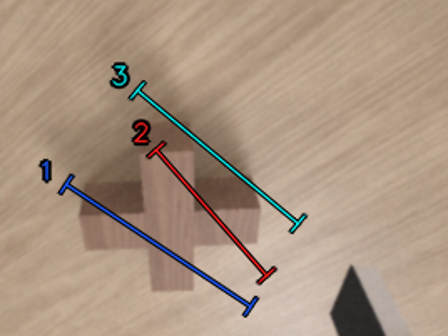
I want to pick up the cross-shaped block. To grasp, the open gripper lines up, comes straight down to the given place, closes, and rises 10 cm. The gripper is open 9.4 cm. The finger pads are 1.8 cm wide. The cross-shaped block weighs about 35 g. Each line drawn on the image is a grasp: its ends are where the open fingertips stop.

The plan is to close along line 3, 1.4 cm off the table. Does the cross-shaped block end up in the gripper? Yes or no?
No
